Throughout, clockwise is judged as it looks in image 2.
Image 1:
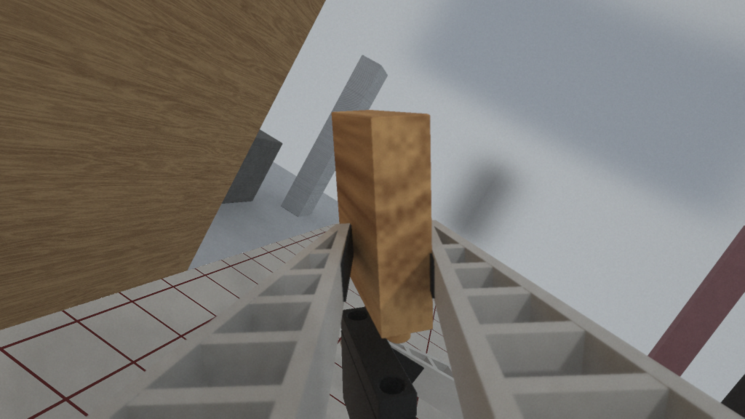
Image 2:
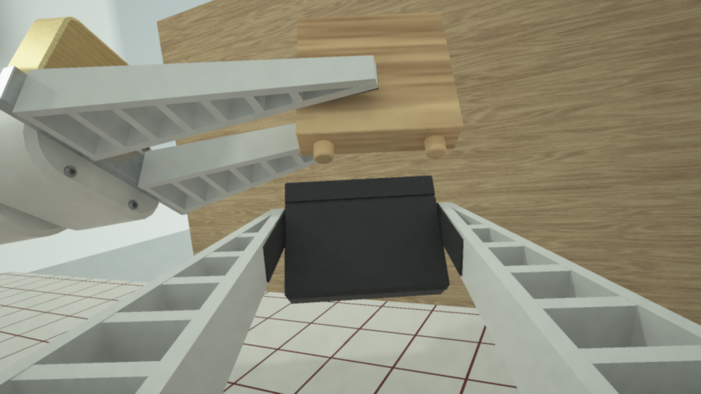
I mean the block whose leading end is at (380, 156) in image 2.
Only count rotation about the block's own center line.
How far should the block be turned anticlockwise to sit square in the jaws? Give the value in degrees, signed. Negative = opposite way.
15
